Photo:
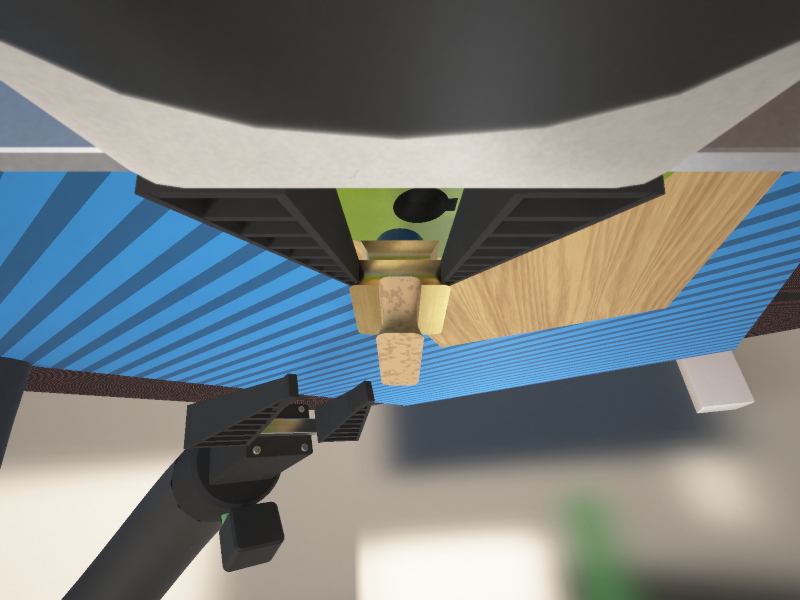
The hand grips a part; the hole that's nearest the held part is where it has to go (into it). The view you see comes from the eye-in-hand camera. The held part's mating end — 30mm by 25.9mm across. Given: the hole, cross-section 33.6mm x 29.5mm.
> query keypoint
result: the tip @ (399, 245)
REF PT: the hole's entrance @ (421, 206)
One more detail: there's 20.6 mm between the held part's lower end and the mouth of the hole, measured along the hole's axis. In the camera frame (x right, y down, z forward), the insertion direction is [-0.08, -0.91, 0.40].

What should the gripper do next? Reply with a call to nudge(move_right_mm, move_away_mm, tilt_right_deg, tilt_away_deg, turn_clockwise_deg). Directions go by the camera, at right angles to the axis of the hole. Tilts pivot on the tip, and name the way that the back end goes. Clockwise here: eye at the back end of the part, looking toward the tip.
nudge(13.0, -3.0, 3, 10, 1)
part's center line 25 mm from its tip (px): (399, 285)
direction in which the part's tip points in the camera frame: [0.00, -0.84, 0.54]
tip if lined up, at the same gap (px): (425, 239)
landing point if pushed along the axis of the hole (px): (397, 212)
